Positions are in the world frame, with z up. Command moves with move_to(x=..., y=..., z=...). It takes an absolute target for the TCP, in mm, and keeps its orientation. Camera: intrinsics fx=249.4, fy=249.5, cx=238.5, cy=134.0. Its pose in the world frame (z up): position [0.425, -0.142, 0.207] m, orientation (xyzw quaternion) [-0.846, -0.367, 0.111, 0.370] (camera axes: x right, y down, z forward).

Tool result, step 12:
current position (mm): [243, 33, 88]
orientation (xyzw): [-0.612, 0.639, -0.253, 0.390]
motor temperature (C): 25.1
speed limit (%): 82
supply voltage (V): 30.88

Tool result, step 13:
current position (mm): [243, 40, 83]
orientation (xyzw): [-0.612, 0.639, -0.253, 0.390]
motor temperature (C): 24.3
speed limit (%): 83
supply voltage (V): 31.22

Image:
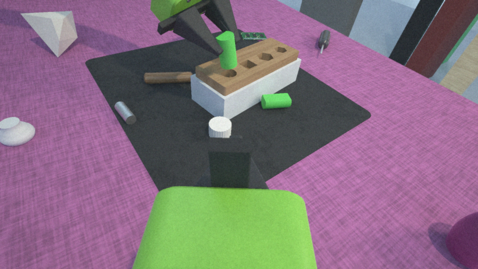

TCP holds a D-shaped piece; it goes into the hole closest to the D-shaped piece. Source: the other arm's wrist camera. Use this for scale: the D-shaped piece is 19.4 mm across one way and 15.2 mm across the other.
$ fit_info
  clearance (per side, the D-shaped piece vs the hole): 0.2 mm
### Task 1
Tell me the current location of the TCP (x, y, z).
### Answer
[243, 40, 83]
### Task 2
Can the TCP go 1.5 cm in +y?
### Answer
move_to(x=243, y=55, z=83)
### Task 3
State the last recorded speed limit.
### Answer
83%
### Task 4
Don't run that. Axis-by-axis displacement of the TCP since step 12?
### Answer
[0, 7, -5]
